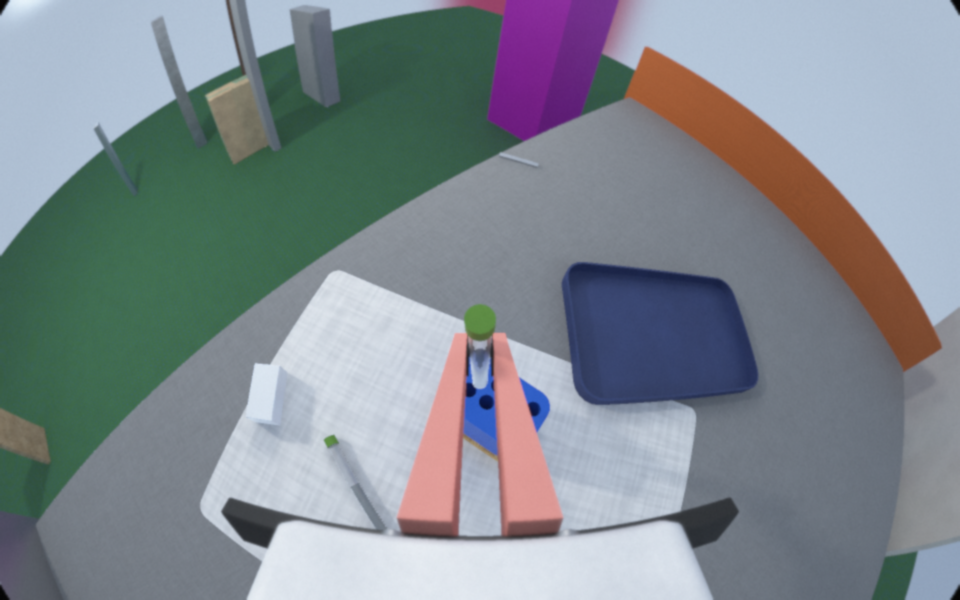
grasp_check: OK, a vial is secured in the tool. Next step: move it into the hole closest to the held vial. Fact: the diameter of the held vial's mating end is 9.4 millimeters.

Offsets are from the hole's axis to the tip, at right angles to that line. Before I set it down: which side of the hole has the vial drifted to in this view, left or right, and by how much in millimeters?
Right, 5.1 millimeters
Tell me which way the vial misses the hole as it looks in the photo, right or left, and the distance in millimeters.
Right, 5.1 millimeters
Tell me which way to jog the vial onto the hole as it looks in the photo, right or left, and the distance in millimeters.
Left, 5.1 millimeters
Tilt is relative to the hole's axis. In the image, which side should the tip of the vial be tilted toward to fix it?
Left
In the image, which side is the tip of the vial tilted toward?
Right
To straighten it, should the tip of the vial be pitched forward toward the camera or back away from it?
The tip should be pitched forward toward the camera.
